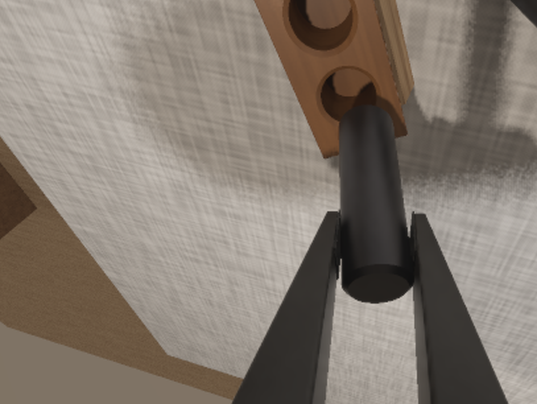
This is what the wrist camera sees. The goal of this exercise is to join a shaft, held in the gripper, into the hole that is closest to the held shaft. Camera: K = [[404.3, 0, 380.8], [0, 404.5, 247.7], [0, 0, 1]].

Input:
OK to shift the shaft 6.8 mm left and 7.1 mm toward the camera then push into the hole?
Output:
Not yet. Tilt the shaft's tail end 11 degrees toward the camera, pivoting on its tip. Then make that move, and guide it straight in.
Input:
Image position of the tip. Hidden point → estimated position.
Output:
(365, 125)
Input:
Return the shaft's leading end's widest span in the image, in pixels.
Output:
45 px
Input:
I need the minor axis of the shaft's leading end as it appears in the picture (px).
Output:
37 px
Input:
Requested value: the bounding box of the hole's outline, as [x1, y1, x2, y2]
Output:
[320, 70, 376, 125]
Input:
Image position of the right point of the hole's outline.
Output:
(377, 98)
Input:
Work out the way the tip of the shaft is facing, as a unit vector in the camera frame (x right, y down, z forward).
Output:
[-0.07, -0.82, 0.57]
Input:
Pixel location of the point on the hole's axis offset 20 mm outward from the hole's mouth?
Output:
(349, 120)
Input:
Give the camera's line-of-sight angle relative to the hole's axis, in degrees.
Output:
23 degrees
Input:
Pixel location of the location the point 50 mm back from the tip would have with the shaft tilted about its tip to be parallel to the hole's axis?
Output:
(371, 192)
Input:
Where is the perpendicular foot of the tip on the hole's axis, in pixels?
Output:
(349, 110)
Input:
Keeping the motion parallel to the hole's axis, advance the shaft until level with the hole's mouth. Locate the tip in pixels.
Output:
(364, 114)
